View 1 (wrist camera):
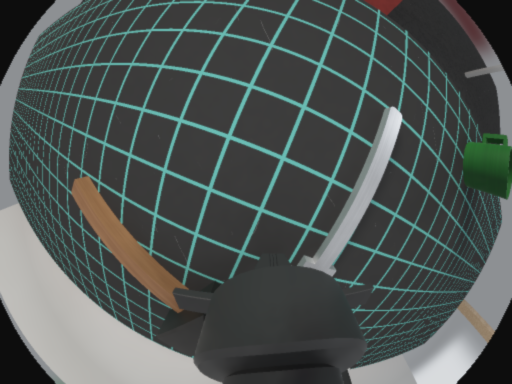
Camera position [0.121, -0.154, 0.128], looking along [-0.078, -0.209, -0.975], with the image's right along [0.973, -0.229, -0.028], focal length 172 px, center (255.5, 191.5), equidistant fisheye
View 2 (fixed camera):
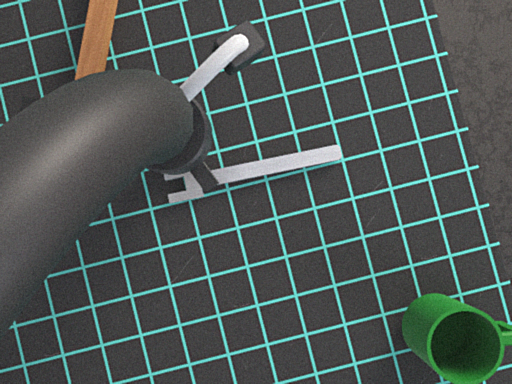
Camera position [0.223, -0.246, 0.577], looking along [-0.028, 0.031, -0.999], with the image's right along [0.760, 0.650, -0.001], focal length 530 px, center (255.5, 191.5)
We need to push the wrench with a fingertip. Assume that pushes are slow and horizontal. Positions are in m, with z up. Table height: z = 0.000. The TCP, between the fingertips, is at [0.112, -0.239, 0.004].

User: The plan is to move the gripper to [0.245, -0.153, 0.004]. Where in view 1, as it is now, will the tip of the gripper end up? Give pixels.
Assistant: [395, 129]

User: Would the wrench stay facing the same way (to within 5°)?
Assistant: No.
